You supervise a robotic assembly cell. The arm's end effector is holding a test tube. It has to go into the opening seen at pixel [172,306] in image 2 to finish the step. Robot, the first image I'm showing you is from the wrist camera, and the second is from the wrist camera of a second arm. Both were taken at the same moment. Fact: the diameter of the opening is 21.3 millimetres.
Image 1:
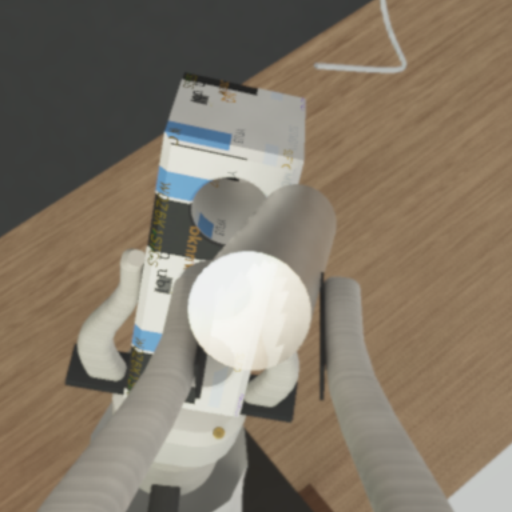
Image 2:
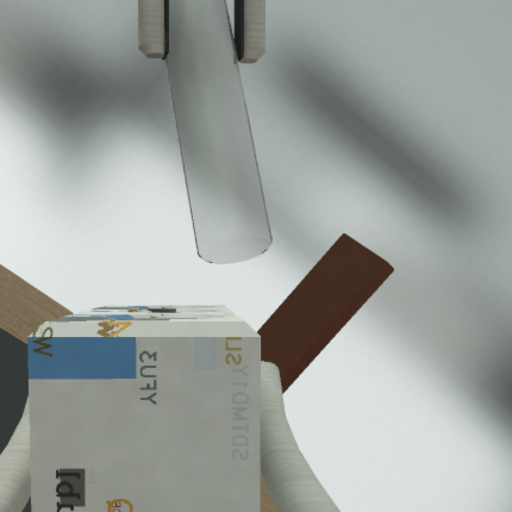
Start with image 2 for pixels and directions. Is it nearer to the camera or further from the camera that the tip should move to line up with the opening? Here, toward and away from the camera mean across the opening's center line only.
Nearer
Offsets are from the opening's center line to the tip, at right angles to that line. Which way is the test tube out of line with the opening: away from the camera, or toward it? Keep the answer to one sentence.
It is out of line away from the camera.
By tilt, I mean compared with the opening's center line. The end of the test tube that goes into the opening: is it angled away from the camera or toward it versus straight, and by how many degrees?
Toward the camera, 20°
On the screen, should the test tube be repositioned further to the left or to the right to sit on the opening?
It should be repositioned further to the left.
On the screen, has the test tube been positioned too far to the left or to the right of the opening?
It has been positioned too far to the right.
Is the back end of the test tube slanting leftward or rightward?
It slants leftward.
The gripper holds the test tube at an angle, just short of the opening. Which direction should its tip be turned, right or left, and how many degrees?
Left, 9 degrees
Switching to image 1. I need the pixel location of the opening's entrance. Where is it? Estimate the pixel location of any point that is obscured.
[231, 213]
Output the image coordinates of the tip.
[297, 222]
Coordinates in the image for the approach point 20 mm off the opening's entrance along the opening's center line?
[224, 254]
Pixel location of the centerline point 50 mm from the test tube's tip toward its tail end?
[273, 267]
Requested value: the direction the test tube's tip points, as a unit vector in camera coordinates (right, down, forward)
[0.05, -0.21, 0.98]
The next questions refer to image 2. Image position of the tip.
[235, 250]
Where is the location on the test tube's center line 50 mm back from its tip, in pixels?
[205, 83]
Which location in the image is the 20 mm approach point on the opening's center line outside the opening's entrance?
[171, 226]
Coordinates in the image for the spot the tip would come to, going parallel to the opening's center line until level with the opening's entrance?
[235, 305]
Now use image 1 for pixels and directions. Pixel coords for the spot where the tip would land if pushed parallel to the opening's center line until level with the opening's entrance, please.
[298, 195]
